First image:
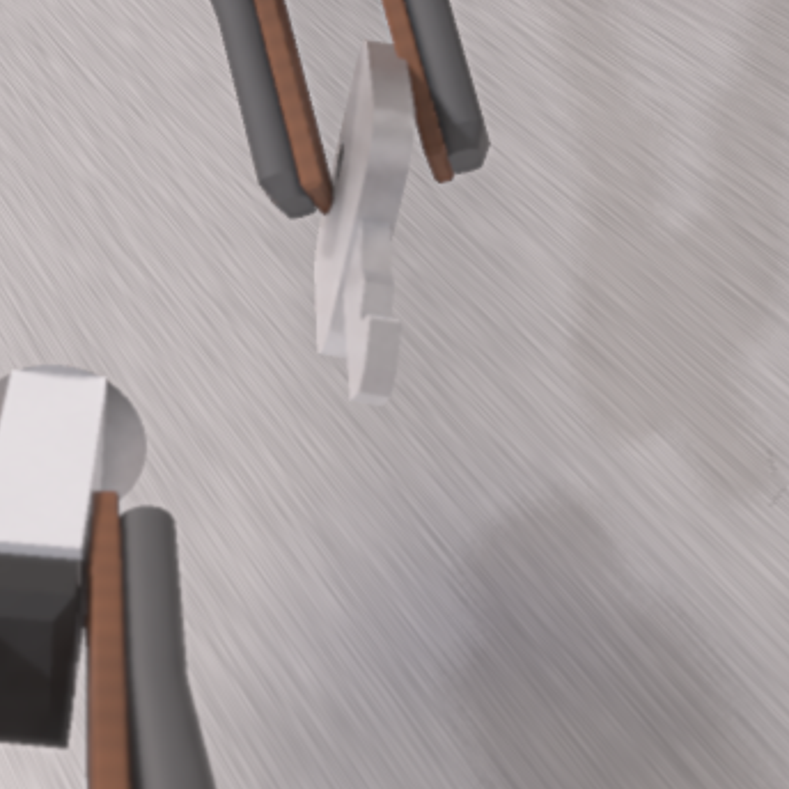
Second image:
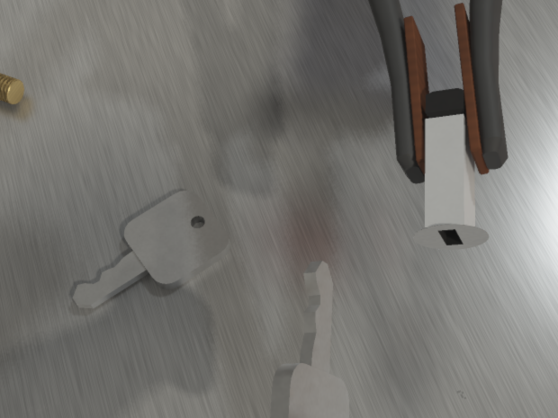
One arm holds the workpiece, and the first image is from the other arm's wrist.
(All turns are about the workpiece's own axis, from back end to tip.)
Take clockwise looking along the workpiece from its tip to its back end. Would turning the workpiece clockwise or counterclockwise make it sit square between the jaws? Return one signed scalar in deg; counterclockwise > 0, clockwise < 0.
28
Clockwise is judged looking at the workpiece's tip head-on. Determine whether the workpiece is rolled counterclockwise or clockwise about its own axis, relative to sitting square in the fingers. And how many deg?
28 deg clockwise
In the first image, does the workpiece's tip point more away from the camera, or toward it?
toward
